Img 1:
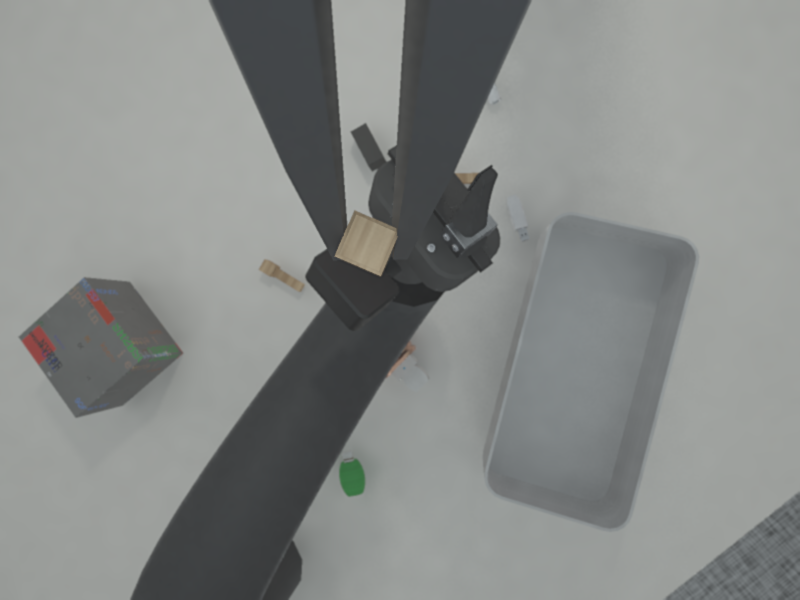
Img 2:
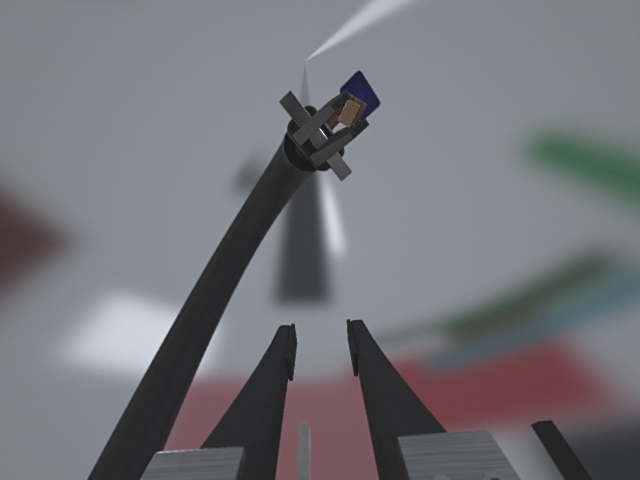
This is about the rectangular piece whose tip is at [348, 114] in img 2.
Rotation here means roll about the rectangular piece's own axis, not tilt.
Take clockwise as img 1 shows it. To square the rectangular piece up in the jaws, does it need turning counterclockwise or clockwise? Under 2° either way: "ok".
counterclockwise
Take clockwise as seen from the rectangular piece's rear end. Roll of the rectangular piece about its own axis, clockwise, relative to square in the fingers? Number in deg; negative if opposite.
24
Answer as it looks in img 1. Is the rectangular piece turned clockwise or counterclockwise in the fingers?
clockwise
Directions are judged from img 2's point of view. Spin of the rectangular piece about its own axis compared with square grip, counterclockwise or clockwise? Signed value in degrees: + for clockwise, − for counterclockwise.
-24
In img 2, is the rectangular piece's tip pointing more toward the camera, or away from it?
toward
